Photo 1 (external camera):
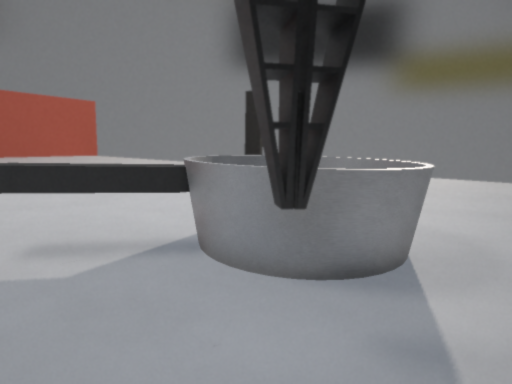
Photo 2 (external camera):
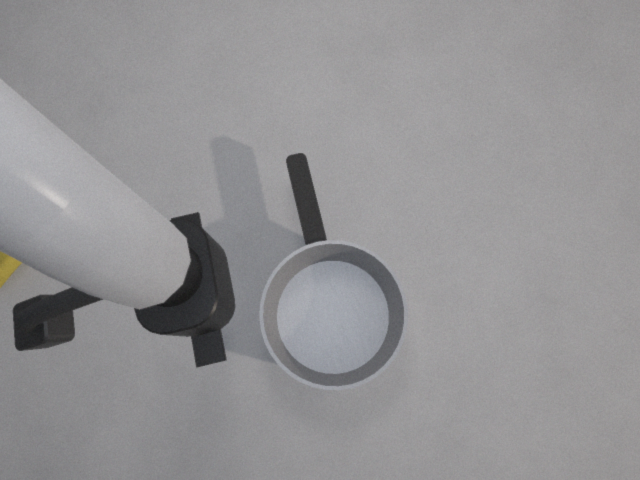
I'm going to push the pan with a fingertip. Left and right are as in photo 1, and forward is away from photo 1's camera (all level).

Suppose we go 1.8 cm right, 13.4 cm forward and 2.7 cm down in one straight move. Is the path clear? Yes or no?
No
